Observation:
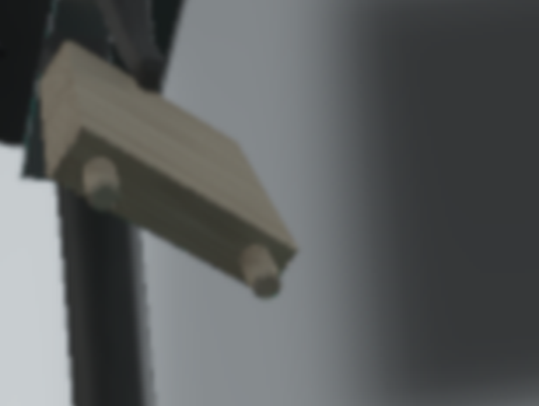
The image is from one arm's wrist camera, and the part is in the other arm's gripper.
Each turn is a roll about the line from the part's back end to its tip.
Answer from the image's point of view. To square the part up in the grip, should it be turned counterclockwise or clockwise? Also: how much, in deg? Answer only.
Counterclockwise, 21.6°

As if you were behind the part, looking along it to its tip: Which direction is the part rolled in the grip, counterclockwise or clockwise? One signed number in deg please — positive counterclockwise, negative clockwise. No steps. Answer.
21.6
